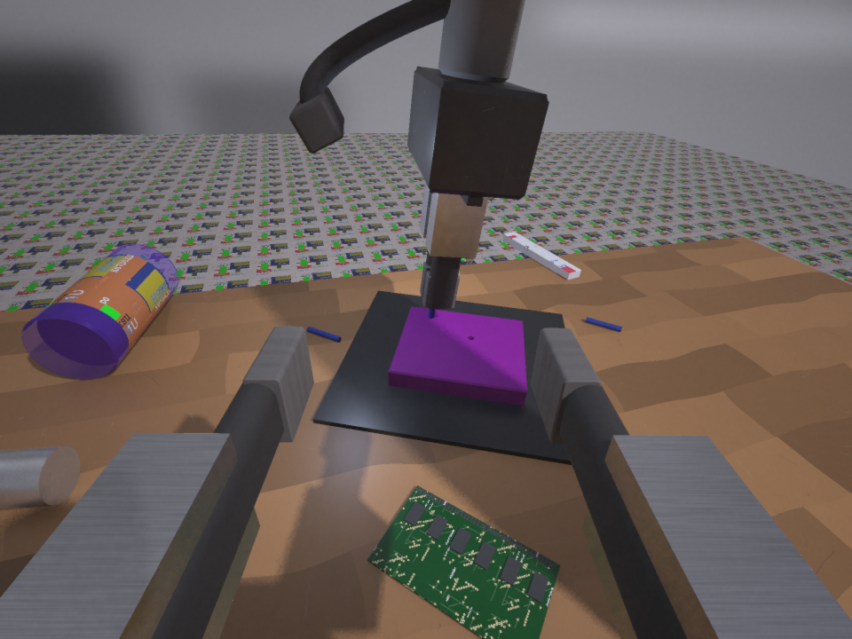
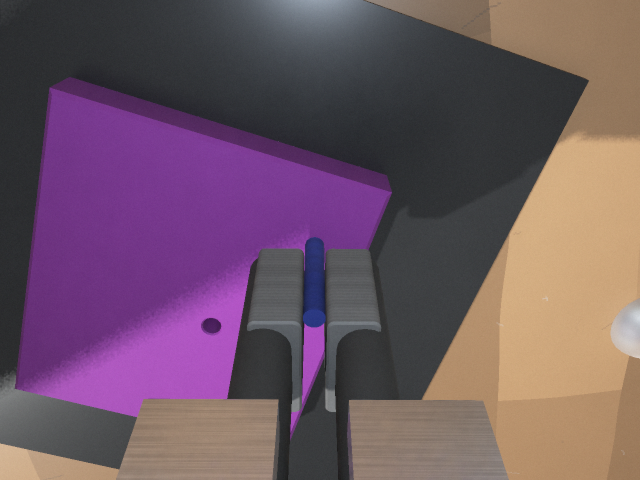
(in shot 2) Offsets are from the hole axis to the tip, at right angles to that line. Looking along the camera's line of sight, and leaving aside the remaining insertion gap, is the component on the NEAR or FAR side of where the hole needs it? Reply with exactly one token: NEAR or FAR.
NEAR
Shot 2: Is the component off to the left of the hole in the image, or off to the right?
It's off to the right.
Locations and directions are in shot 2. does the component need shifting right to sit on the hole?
no
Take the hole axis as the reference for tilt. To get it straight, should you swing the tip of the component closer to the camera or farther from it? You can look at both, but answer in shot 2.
farther
